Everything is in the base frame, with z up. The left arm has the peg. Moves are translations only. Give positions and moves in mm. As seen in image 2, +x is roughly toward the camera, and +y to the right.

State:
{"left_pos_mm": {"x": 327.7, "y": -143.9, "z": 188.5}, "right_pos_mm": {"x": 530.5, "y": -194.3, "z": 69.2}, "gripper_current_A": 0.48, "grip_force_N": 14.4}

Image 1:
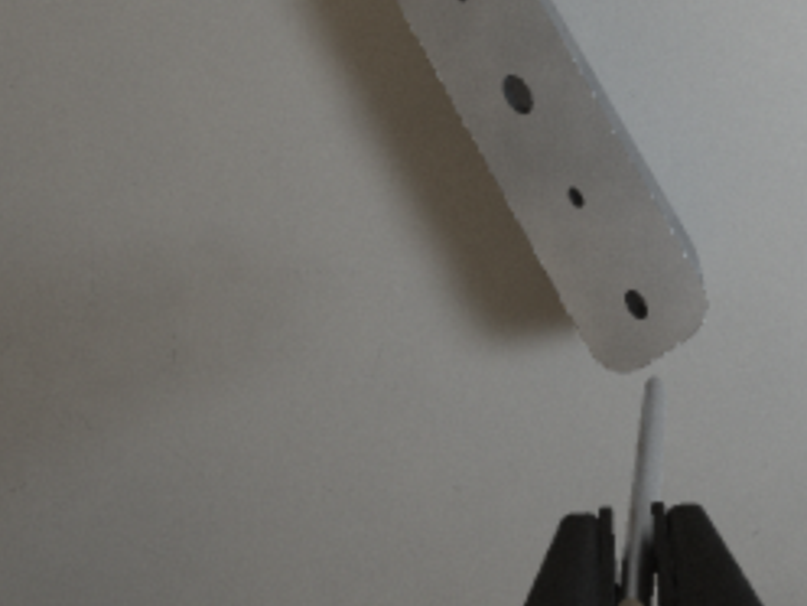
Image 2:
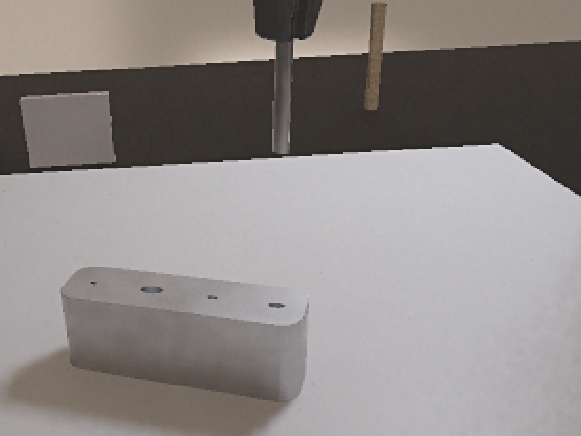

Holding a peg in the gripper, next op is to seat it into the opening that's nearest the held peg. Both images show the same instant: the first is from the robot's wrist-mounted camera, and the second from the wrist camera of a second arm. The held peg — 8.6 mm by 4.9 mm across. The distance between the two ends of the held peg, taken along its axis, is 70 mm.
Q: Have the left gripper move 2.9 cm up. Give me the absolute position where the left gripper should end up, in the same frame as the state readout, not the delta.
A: {"x": 327.7, "y": -143.9, "z": 217.5}
